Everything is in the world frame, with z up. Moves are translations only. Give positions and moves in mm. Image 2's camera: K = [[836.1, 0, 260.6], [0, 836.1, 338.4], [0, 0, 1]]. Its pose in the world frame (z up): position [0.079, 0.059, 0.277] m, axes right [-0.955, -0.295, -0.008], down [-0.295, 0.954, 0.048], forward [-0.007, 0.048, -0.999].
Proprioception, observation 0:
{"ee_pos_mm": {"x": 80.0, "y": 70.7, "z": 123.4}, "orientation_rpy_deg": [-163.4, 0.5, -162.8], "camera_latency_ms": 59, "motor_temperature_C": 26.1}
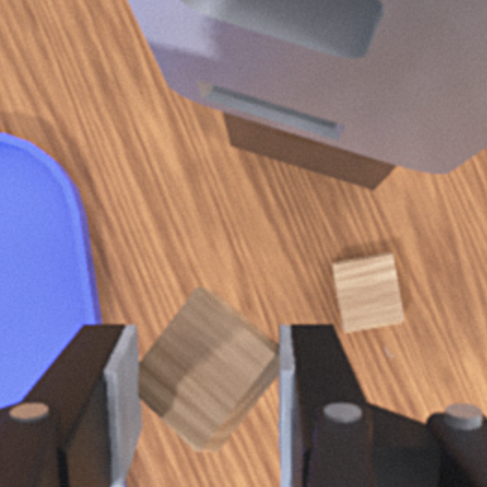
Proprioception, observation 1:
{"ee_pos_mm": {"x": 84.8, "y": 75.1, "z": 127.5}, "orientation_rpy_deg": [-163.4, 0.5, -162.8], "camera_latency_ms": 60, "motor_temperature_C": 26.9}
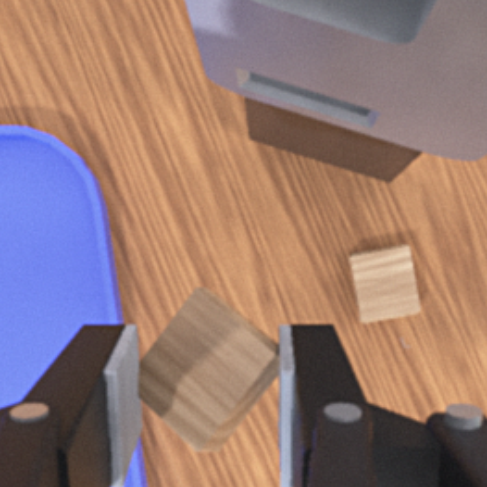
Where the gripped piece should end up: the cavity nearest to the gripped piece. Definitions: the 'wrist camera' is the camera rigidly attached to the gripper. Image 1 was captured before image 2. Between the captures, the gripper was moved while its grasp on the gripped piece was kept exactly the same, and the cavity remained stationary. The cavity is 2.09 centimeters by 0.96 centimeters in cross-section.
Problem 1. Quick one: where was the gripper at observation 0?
{"x": 80.0, "y": 70.7, "z": 123.4}
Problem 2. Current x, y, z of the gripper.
{"x": 84.8, "y": 75.1, "z": 127.5}
